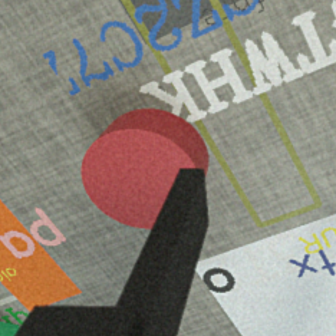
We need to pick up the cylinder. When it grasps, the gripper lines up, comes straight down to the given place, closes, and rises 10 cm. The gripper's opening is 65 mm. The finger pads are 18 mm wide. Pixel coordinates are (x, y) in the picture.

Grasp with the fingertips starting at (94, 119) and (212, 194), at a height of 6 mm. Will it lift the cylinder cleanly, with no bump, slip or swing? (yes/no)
yes
